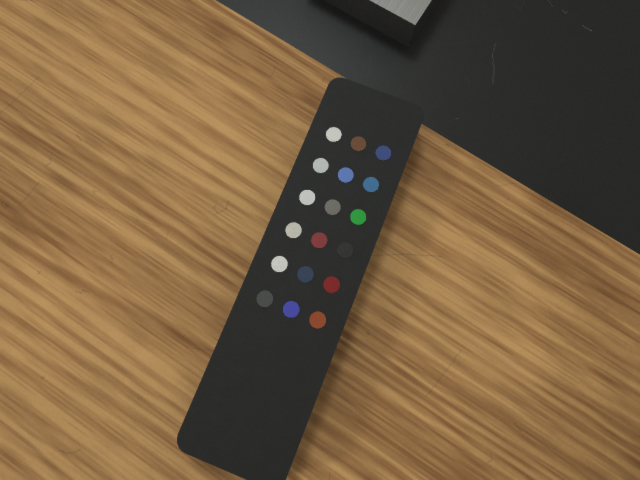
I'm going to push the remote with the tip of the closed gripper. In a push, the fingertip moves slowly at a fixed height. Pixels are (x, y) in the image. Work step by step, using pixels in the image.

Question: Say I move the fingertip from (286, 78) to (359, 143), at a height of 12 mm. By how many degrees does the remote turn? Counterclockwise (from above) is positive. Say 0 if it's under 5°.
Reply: Center of mass: (309, 269)
Looking along the push, its line passes 58 mm left of the center of mass.
Pushing on the left turns it clockwise.
Answer: -16
